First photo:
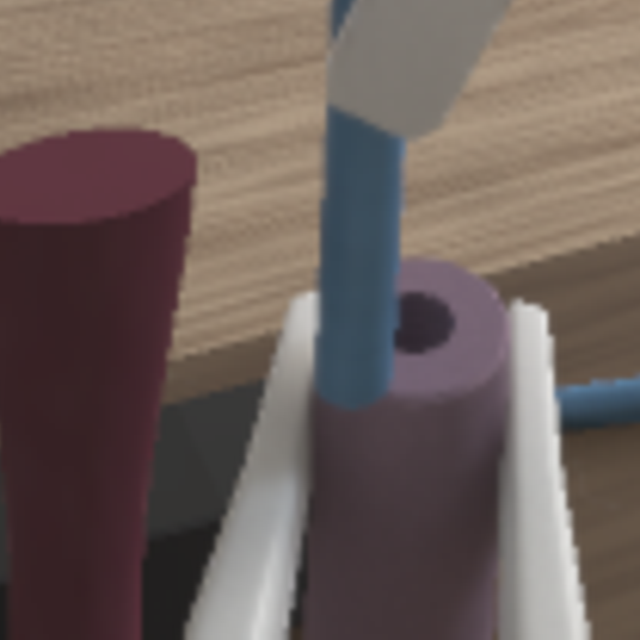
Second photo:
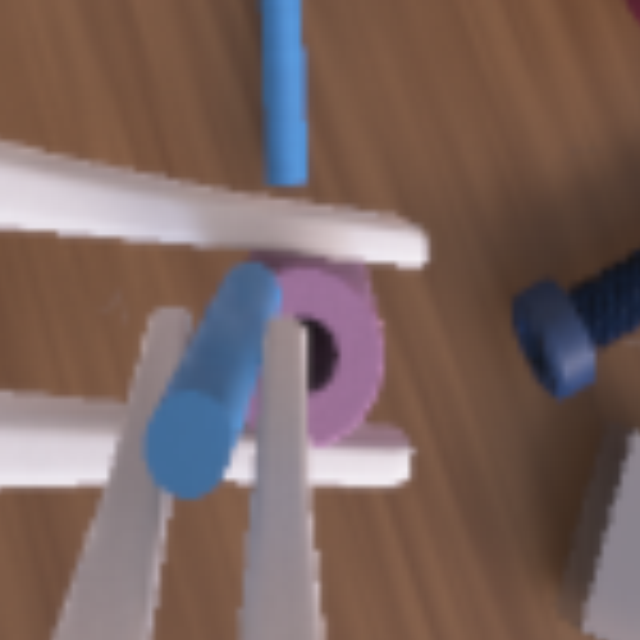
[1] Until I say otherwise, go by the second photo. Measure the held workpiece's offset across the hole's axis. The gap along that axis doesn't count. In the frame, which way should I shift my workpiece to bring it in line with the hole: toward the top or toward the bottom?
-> bottom
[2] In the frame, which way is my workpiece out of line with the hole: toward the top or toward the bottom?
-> top
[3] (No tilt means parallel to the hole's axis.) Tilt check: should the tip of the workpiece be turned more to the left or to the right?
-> left
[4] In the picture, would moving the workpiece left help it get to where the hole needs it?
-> No
